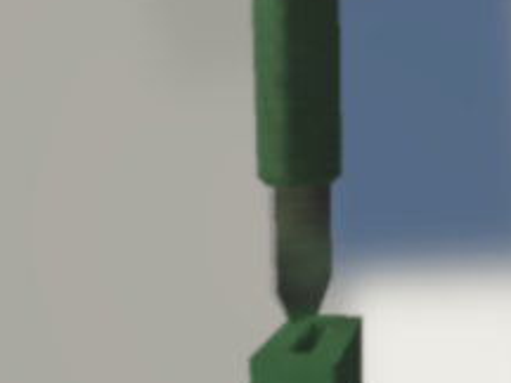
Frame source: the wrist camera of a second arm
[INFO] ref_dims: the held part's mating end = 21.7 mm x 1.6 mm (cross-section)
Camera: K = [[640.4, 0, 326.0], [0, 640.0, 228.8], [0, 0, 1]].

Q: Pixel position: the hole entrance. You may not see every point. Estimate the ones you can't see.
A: (312, 335)

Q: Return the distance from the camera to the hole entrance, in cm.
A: 14.2 cm

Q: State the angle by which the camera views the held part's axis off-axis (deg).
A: 76°

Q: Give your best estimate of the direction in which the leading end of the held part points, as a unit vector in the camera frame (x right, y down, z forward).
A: [0.02, 0.99, 0.11]

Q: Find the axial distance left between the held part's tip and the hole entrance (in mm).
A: 2.1 mm

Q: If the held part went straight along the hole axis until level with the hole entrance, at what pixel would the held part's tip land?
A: (304, 327)

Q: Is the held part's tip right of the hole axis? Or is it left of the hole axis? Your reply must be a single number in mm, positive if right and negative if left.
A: -1.7

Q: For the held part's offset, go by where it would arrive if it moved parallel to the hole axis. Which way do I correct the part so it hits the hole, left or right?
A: right

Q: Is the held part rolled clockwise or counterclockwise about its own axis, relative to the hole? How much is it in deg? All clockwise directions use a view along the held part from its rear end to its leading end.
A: Clockwise, 22°

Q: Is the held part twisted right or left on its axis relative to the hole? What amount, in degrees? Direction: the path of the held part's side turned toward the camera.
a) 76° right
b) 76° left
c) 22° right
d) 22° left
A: d

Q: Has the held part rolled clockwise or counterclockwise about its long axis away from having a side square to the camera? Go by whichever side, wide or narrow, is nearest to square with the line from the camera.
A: Clockwise

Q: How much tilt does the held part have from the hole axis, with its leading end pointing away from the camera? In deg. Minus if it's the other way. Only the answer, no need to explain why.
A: 0

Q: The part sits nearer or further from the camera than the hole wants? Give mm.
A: Further, 6.7 mm.
